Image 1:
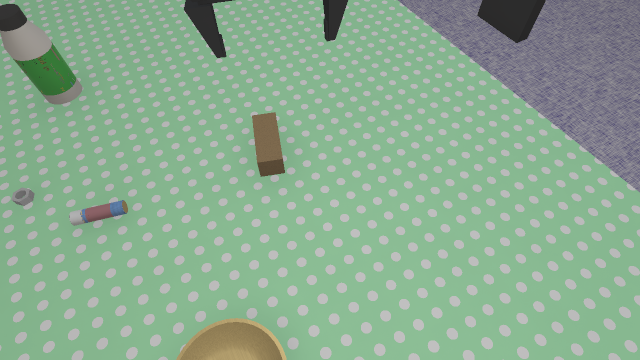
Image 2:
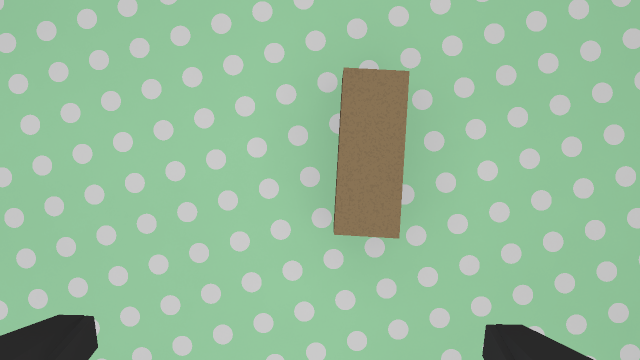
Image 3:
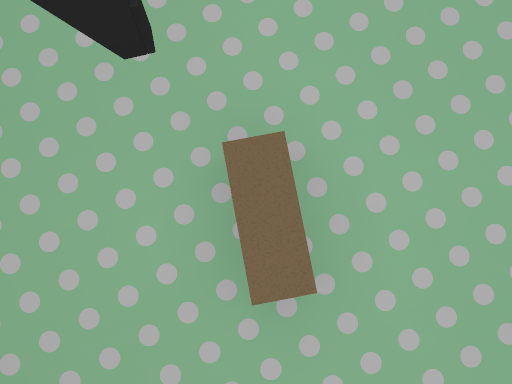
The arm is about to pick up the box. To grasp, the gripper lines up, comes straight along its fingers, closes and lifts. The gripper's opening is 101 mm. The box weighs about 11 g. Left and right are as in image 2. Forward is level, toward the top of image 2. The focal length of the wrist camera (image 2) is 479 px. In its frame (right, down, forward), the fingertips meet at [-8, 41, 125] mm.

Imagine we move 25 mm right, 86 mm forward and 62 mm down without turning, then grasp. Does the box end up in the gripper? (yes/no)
no

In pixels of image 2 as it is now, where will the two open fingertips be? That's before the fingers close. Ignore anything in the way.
[236, 57] and [498, 60]

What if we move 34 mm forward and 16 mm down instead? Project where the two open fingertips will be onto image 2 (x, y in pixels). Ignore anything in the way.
[121, 198] and [466, 204]

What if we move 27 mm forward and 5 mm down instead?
[105, 225] and [477, 232]

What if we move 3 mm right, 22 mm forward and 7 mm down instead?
[117, 242] and [485, 249]

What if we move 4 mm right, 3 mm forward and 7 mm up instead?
[97, 327] and [507, 336]
